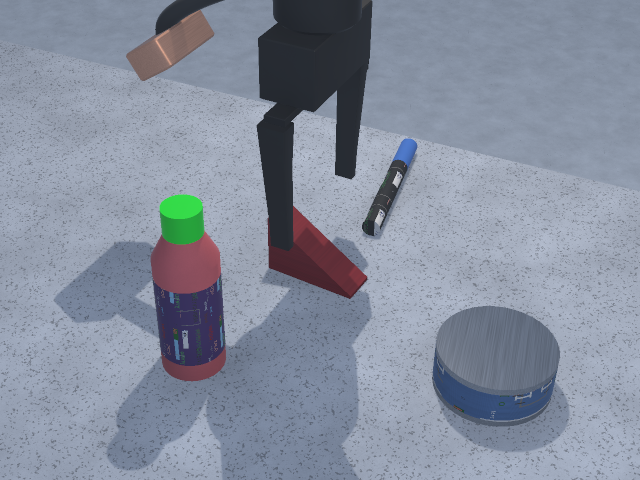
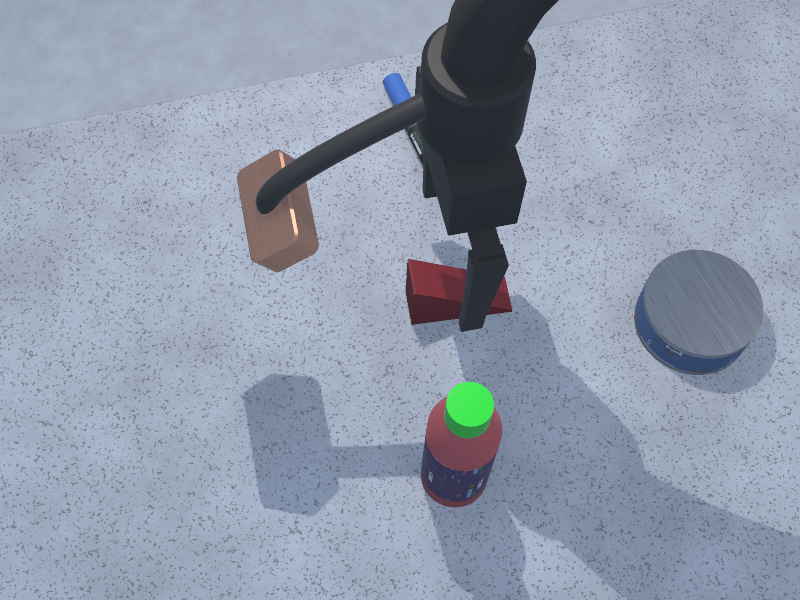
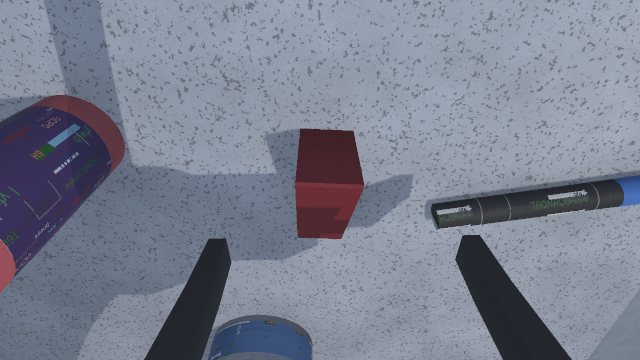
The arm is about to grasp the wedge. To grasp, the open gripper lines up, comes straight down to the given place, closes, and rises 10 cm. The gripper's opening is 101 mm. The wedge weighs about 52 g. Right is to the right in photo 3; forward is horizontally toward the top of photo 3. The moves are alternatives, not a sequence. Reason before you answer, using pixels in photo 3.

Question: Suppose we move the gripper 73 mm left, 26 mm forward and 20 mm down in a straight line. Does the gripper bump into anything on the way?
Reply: Path of the gripper's tip: [343, 249] to [179, 175]
Height above the table: 57 mm to 36 mm
After 47 mm, a finger hits the wedge at [360, 190].
Answer: Yes

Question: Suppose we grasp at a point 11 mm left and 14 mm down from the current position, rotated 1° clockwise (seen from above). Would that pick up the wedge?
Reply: Open fingertips: [212, 227] and [425, 227]
Their height above the table: 43 mm
Way in: clear.
Between the pads: nothing. They close 6 mm short of it.
Answer: No

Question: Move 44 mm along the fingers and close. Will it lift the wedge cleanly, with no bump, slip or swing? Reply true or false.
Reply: Open fingertips: [246, 191] and [430, 189]
Their height above the table: 13 mm
Way in: clear.
The fingers overlap it by 24 mm from their tips.
Width at the pads: 27 mm
Once gripped, the pads press on it head-on.
Weight: about 52 g
Center of mass: [324, 189], 4 mm horizontally from the middle of where it's gripped
The pads can hold that.
Answer: true

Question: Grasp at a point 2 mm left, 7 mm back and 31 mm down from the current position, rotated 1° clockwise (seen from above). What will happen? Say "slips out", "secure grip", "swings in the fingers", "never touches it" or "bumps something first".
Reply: Open fingertips: [238, 215] and [429, 215]
Their height above the table: 25 mm
Way in: clear.
The fingers overlap it by 7 mm from their tips.
Width at the pads: 27 mm
Once gripped, the pads press on it head-on.
Weight: about 52 g
Center of mass: [324, 189], 8 mm horizontally from the middle of where it's gripped
The pads can hold that.
Answer: secure grip

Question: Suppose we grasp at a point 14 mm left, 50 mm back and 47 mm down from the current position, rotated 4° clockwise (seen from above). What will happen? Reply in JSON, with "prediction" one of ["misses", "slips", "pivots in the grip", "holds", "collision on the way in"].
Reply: Open fingertips: [234, 249] and [392, 255]
Their height above the table: 10 mm
Way in: clear.
Between the pads: nothing. They close 6 mm short of it.
Answer: {"prediction": "misses"}
